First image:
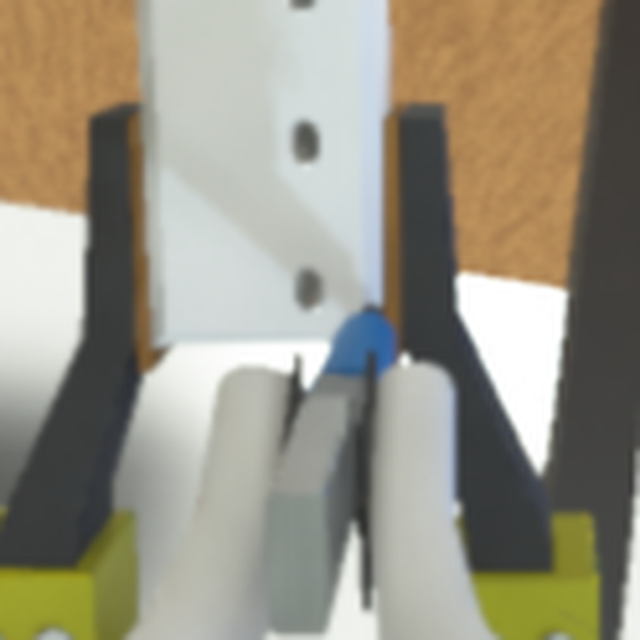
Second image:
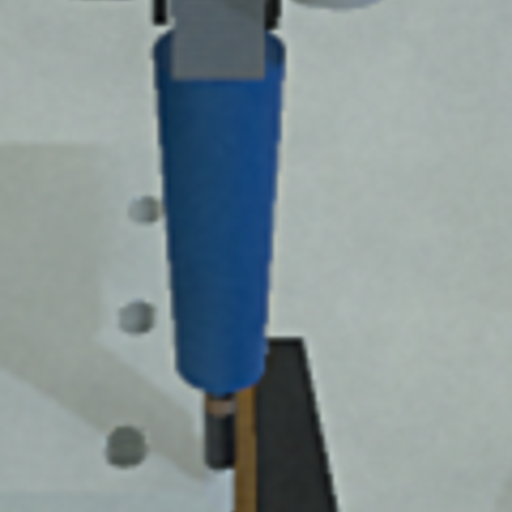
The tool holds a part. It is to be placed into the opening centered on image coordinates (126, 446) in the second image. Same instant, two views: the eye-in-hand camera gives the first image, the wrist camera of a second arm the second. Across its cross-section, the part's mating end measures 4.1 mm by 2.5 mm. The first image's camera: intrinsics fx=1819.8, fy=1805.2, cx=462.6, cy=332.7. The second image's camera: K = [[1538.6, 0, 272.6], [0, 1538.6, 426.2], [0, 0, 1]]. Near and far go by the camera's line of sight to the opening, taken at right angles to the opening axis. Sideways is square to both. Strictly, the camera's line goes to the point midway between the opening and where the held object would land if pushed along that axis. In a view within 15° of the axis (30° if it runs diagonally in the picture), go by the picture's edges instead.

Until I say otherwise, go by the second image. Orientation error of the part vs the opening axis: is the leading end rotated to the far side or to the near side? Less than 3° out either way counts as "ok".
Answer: ok
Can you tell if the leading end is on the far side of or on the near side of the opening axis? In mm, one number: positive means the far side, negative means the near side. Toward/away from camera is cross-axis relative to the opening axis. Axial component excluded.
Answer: -3.3
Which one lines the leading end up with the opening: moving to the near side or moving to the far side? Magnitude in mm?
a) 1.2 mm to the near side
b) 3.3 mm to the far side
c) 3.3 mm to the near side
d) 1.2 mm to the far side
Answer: b
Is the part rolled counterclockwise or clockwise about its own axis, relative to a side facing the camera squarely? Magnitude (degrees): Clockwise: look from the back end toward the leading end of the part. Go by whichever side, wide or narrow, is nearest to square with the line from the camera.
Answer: Unclear from this view: probably between 5° clockwise and 23° counterclockwise. I'd look again from closer, or from another side.
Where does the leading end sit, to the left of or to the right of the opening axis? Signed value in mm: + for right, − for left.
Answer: +6.9
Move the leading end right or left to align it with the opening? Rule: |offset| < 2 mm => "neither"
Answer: Left
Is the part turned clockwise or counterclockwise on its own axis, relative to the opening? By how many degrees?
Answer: Unclear from this view: probably between 7° clockwise and 21° counterclockwise. I'd look again from closer, or from another side.
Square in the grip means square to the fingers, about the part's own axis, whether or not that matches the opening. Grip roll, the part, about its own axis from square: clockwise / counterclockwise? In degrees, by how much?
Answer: Hard to tell from this view: somewhere between 24° clockwise and 4° counterclockwise. A closer look or another angle would help.
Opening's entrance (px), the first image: (308, 289)
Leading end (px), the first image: (372, 320)
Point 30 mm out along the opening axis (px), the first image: (272, 366)
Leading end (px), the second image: (220, 453)
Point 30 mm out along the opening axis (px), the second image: (106, 86)
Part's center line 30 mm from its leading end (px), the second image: (219, 82)
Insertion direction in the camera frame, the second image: [-0.02, 0.76, 0.65]
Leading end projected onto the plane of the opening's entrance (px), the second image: (220, 473)
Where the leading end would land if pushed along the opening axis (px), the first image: (373, 316)
